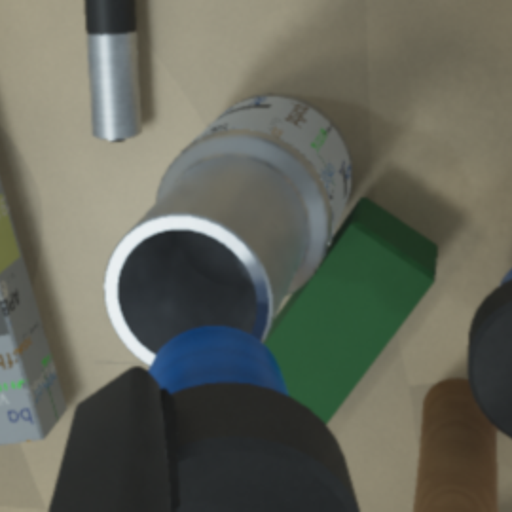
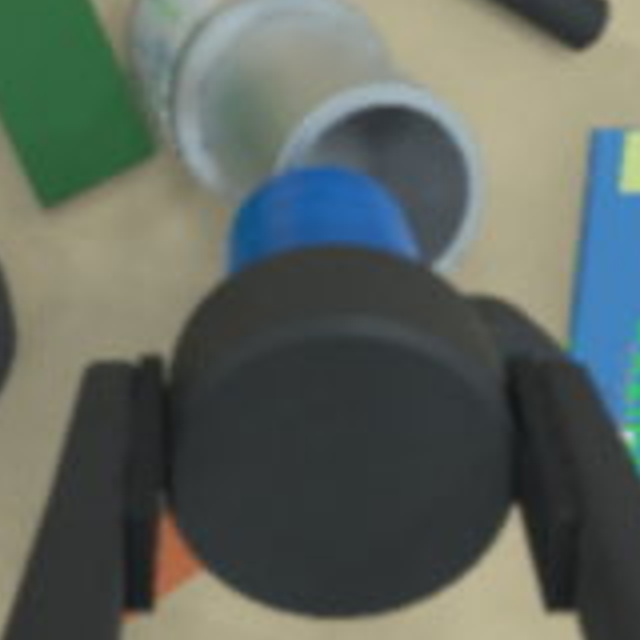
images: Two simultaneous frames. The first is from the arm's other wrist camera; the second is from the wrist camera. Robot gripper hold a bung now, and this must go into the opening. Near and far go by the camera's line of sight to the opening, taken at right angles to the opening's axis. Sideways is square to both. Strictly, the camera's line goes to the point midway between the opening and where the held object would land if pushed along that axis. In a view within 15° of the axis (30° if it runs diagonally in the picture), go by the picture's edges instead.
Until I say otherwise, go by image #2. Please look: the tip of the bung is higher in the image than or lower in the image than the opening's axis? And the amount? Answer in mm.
lower, 0.8 mm

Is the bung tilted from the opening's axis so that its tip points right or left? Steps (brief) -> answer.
Tip at (318, 247)
30 mm back along its center line: (338, 453)
If it were straight, that would be at (430, 387)
The difference has a component of 85.7 px left
At about 11.76 px/mm, that's 85.7 / 11.76 = 7.3 mm
Its back end leans asin(7.3 / 30) = 14° that way, so its tip points right
Answer: right

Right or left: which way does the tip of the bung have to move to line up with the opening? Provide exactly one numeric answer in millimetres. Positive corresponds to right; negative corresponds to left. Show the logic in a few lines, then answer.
Tip at (318, 247), opening at (381, 196)
Gap along the axis ≈ 10.1 mm
Pushed straight in, it lands at (290, 212)
Its miss has a component of 91.2 px left
Scale that way ≈ 8.83 px/mm
Offset = 91.2 / 8.83 = 10.3 mm
Answer: +10.3

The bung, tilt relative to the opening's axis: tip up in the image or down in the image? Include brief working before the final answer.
Tip at (318, 247)
30 mm back along its center line: (338, 453)
If it were straight, that would be at (430, 387)
The difference has a component of 63.1 px down in the image
At about 11.87 px/mm, that's 63.1 / 11.87 = 5.3 mm
Its back end leans asin(5.3 / 30) = 10° that way, so its tip points up in the image
Answer: up
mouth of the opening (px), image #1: (185, 298)
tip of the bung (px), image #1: (213, 387)
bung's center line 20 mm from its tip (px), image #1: (223, 482)
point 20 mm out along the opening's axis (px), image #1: (145, 356)
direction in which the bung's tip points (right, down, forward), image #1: [0.00, -0.26, 0.97]
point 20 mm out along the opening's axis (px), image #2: (452, 268)
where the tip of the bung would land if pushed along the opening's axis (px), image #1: (230, 356)
